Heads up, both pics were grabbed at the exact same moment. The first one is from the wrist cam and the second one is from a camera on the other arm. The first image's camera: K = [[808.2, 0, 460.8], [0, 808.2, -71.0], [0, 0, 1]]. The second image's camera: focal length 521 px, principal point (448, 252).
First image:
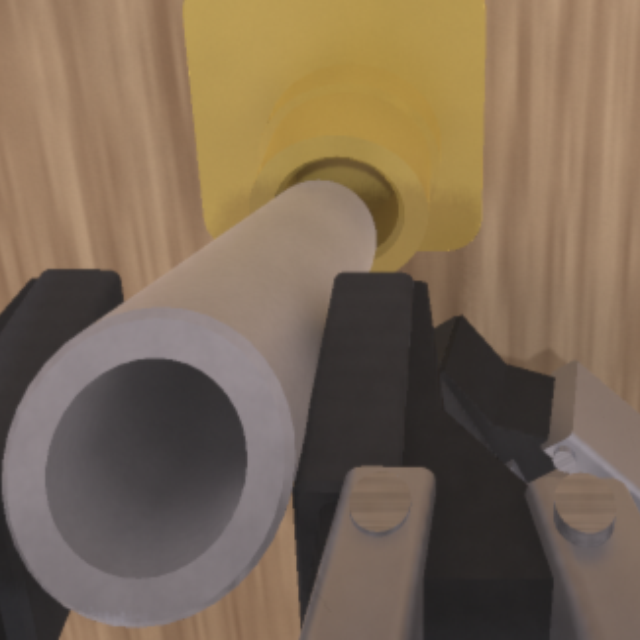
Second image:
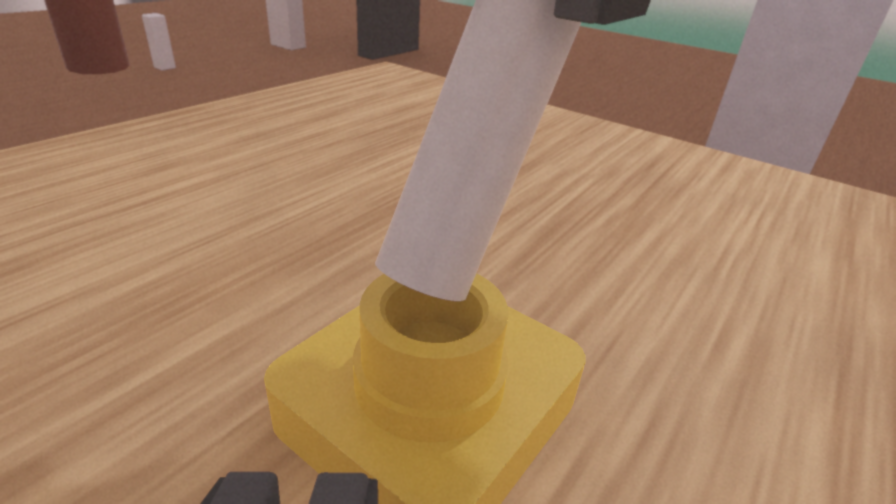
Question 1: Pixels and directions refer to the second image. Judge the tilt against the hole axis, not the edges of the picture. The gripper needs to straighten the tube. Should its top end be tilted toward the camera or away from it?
toward
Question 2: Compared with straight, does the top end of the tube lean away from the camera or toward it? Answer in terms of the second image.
away
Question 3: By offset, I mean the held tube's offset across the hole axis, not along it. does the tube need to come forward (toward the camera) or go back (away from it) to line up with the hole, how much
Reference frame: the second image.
forward, 1.0 mm
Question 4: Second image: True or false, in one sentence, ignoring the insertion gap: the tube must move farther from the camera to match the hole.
False, it must not move farther from the camera.
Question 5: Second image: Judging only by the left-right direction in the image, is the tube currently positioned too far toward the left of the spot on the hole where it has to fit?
Yes
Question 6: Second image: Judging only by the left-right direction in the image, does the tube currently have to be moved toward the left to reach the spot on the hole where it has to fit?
No
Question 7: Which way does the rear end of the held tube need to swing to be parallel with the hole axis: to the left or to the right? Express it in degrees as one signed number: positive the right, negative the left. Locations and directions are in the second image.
-18
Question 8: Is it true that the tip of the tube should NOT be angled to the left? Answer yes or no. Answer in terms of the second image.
yes
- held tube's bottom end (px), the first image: (316, 242)
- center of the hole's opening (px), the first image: (338, 213)
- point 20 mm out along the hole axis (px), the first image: (322, 289)
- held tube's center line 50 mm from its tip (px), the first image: (259, 317)
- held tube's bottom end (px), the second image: (421, 279)
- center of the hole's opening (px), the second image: (434, 305)
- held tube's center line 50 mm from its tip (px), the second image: (506, 65)
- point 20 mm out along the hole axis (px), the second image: (439, 231)
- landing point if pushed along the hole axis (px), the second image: (420, 301)
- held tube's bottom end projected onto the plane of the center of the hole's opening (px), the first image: (322, 219)
